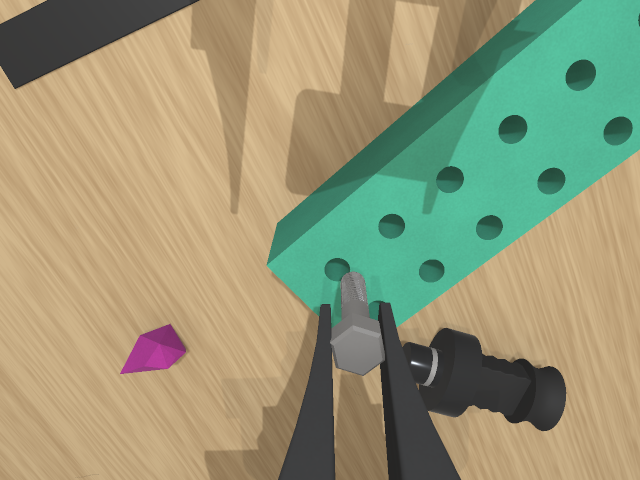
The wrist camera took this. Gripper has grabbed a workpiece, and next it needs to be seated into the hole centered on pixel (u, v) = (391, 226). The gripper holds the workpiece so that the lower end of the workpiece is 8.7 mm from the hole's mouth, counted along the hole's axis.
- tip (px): [352, 282]
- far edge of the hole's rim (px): [394, 238]
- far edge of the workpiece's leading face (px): [355, 293]
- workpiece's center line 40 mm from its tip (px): [357, 348]
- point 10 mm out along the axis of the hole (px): [395, 237]
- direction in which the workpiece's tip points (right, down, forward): [0.02, -0.32, 0.95]
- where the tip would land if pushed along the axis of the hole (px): [351, 270]
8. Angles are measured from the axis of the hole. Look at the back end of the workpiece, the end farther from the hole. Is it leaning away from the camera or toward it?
Toward it
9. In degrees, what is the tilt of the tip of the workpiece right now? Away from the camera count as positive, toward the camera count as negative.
+3°
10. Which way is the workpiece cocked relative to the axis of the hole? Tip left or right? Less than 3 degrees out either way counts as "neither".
neither
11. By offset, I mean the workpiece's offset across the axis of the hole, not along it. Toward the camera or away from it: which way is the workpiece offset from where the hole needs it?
Away
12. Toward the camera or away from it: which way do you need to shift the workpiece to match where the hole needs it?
Toward
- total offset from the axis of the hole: 20.3 mm
